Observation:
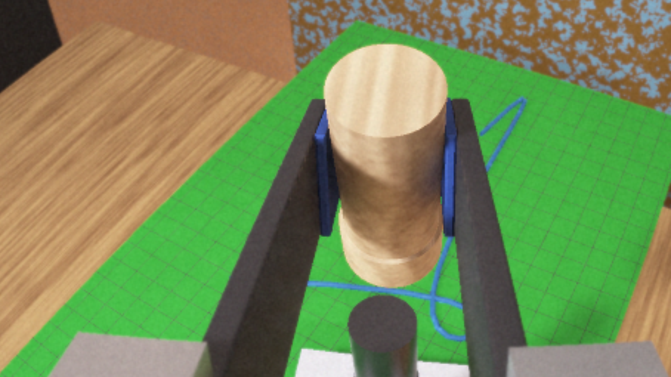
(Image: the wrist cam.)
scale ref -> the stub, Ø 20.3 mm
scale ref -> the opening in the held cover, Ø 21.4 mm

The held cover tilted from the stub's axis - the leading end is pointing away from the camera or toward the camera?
away
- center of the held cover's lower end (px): (392, 243)
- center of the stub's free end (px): (382, 322)
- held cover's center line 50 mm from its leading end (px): (387, 121)
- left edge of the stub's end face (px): (347, 324)
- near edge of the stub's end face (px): (383, 352)
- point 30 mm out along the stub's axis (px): (378, 259)
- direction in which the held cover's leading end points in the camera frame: [-0.01, 0.60, 0.80]
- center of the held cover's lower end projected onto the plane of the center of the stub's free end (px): (395, 317)
